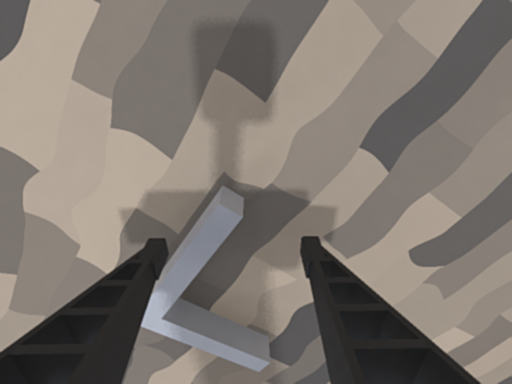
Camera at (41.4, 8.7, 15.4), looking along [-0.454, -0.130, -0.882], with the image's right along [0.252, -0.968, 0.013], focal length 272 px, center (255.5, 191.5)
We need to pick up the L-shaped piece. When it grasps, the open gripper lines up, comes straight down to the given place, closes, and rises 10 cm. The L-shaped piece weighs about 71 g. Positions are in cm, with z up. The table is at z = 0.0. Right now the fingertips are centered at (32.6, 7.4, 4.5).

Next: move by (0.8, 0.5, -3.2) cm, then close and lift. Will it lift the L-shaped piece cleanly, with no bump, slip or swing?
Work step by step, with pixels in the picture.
Open fingertips: (176, 199) and (288, 197)
Their height above the table: 1.3 cm
Way in: clear.
The fingers overlap it by 1.0 cm from their tips.
They meet a corner or a slope.
That's too steep for friction to hold.
Answer: No

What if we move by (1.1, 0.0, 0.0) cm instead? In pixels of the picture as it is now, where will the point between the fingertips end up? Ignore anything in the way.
(239, 228)
